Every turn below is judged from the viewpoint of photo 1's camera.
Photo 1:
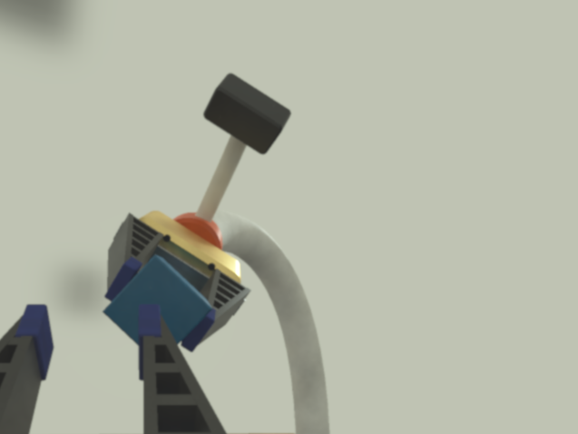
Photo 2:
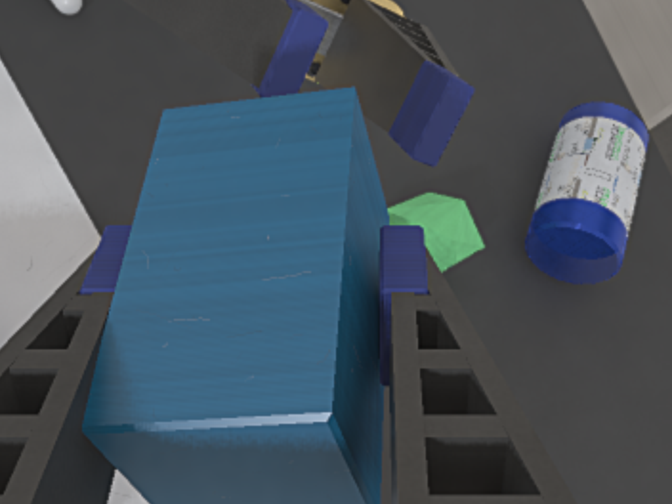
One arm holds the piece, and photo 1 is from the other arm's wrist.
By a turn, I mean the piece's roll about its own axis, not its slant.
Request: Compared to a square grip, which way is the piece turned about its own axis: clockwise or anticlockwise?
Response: Clockwise

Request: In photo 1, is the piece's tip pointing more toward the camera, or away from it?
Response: Toward
